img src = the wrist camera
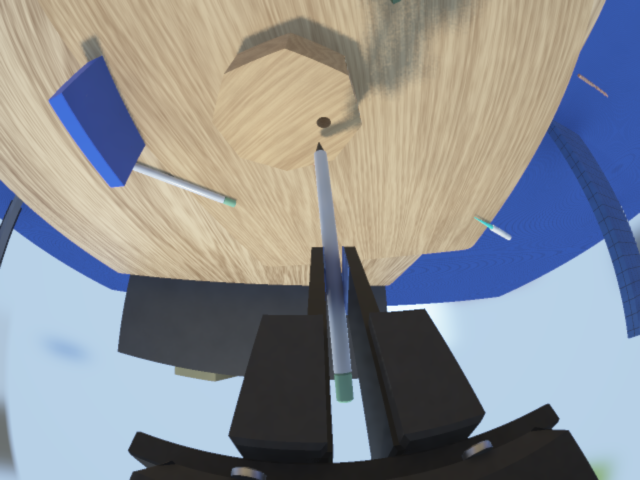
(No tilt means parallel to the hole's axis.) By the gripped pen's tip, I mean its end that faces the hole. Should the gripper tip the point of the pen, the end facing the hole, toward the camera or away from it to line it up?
Away from it

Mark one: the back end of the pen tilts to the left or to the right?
right

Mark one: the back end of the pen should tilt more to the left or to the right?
left

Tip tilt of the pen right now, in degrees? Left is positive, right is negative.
+4°

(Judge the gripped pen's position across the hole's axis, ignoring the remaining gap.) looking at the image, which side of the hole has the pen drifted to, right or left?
left

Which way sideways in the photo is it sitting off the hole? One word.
left

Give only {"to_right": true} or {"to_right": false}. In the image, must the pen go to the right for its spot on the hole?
{"to_right": true}

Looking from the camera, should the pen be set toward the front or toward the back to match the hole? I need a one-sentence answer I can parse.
It should be set toward the front.
